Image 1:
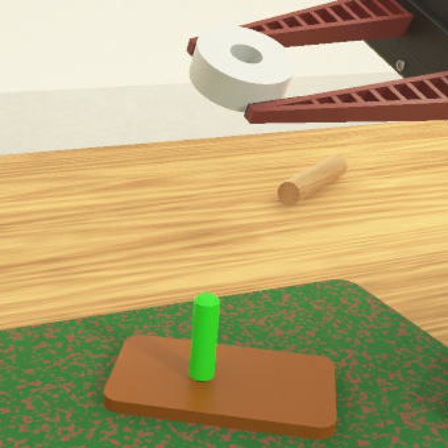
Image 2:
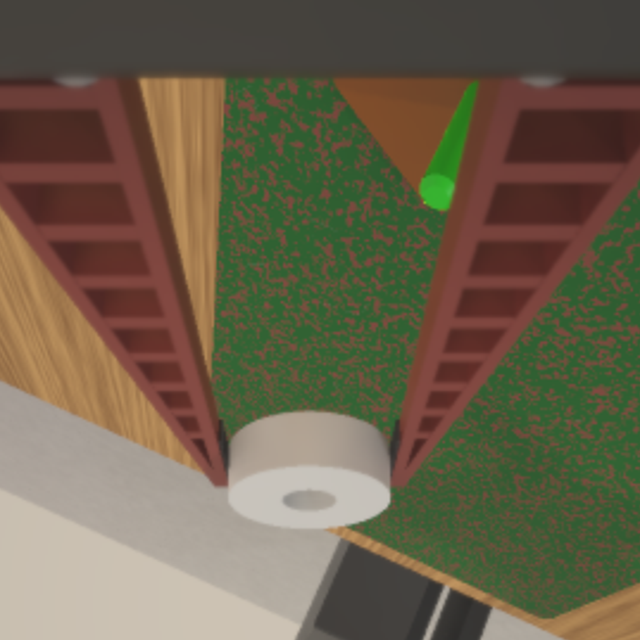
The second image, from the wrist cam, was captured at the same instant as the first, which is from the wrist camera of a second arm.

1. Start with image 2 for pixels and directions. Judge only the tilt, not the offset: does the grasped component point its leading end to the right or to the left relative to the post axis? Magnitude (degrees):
23 deg left
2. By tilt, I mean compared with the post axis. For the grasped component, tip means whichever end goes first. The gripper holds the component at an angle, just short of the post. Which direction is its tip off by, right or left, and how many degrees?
Left, 23 degrees
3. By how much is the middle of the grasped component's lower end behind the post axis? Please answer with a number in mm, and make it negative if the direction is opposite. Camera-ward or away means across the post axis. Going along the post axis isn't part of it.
-5.8
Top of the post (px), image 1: (207, 296)
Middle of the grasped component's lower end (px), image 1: (236, 83)
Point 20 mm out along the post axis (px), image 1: (210, 250)
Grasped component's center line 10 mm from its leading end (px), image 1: (244, 59)
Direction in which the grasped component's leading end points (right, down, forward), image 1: [-0.22, 0.65, 0.73]
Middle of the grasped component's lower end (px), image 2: (309, 450)
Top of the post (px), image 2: (436, 197)
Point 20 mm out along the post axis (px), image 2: (408, 255)
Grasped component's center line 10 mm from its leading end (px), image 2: (309, 491)
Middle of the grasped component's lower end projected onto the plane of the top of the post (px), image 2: (439, 178)
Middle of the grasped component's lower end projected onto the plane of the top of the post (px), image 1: (219, 293)
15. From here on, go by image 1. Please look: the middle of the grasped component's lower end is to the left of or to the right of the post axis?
Right
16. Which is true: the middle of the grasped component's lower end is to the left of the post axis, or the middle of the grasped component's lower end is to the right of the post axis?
Right
